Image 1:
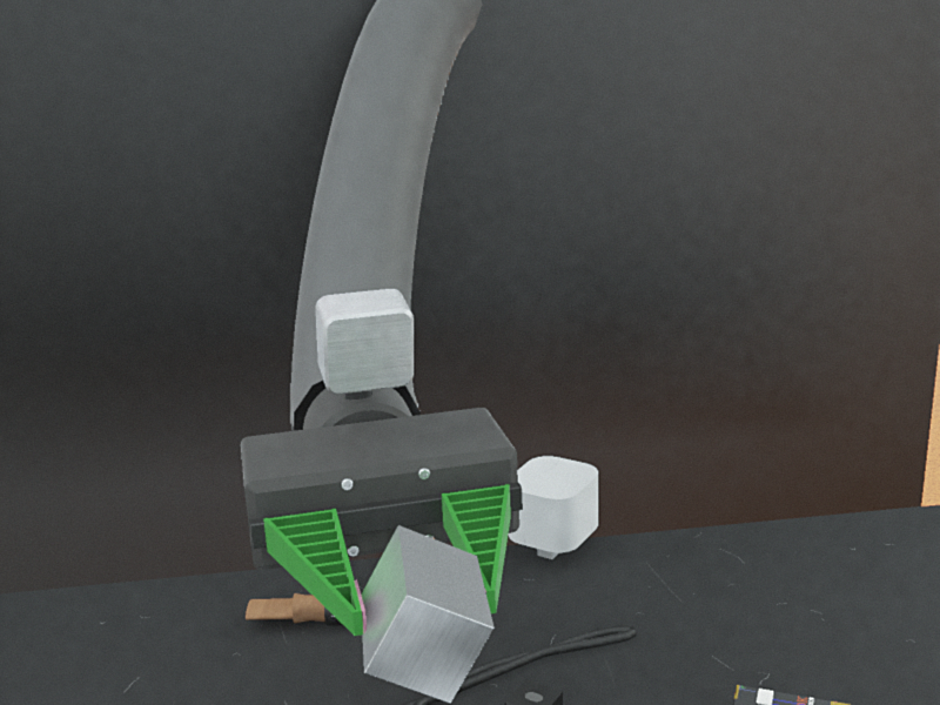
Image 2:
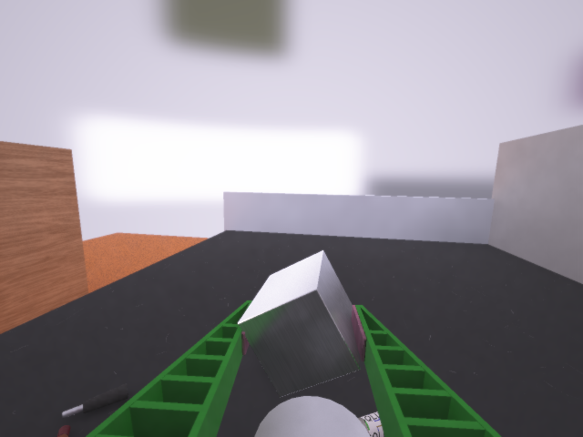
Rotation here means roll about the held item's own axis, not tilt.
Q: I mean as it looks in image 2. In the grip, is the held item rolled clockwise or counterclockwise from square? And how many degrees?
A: 29.3° counterclockwise

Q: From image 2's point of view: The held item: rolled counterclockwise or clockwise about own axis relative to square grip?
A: Counterclockwise

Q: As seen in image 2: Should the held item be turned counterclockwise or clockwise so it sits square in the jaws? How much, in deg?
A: 29.3° clockwise
